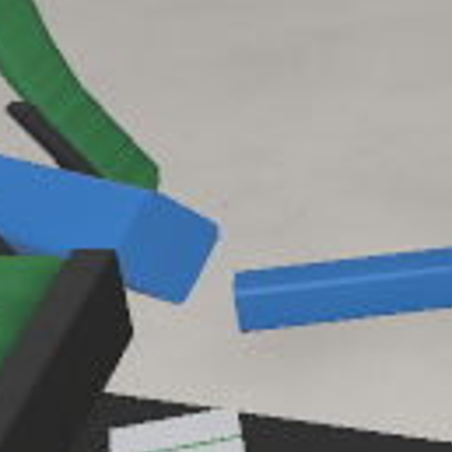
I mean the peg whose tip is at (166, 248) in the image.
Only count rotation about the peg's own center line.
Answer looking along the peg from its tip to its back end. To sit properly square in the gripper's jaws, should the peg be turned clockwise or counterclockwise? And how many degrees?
clockwise, 17°
